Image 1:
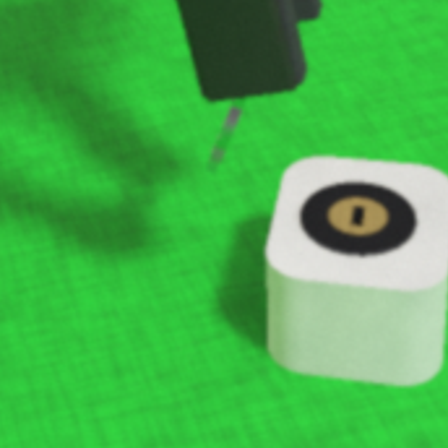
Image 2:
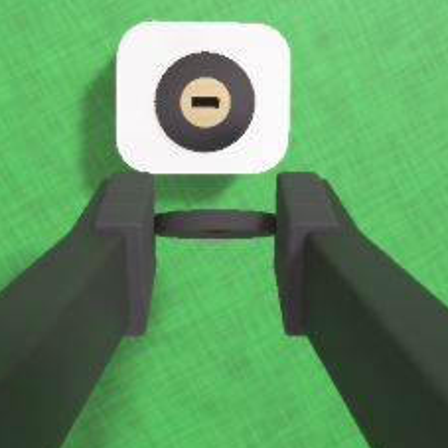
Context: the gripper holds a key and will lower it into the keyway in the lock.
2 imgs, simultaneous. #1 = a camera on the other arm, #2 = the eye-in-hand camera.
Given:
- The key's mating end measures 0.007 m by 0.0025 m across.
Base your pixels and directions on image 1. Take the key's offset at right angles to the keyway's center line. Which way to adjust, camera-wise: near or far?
Near.

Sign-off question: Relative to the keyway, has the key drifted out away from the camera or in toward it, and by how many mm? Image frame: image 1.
Out away from the camera, 3 mm

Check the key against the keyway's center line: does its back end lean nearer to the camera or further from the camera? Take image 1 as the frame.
Further

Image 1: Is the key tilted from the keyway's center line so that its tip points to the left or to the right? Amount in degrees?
Left, 21°

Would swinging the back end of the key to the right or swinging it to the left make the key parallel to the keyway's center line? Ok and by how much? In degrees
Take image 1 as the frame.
Left, 21°

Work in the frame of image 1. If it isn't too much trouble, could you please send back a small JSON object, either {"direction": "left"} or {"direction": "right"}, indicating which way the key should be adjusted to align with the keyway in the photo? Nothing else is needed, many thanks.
{"direction": "right"}

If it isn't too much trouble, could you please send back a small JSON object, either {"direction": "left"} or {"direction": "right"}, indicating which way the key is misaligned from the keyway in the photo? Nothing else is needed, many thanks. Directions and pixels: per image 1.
{"direction": "left"}
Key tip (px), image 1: x=211, y=169
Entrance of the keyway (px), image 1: x=358, y=216
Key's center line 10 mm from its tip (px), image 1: x=225, y=135
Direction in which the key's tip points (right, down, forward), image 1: [-0.28, 0.82, 0.50]
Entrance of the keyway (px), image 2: x=205, y=102
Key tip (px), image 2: x=215, y=239
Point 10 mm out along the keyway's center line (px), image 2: x=209, y=105
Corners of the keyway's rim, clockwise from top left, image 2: x=191, y=96, x=219, y=97, x=219, y=108, x=191, y=107
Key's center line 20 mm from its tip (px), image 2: x=215, y=232
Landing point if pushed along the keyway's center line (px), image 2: x=210, y=227
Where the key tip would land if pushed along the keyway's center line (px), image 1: x=212, y=207

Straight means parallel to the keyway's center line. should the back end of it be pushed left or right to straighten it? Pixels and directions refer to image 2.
right
